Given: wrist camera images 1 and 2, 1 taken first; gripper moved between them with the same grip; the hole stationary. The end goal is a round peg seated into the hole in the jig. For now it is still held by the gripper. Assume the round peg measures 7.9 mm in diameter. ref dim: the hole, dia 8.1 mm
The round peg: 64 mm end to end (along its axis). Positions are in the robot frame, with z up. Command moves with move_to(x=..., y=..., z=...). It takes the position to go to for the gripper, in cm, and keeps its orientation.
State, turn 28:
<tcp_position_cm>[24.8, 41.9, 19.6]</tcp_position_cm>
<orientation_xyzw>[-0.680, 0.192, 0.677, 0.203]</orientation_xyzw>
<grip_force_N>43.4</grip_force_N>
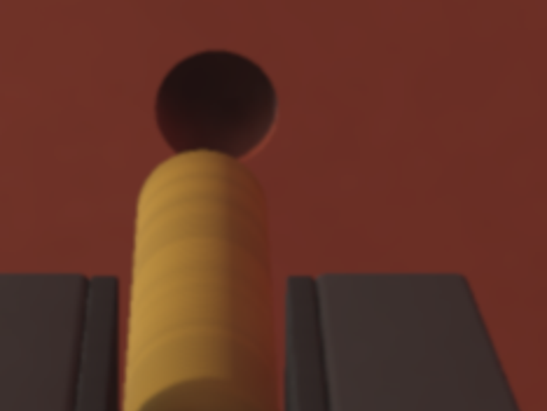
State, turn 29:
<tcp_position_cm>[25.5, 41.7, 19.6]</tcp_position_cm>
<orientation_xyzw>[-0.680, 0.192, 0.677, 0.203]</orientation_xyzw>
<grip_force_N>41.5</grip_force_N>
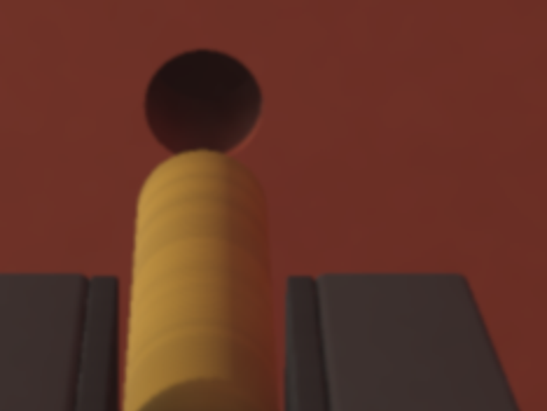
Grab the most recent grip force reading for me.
41.5 N
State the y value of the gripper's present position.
41.7 cm
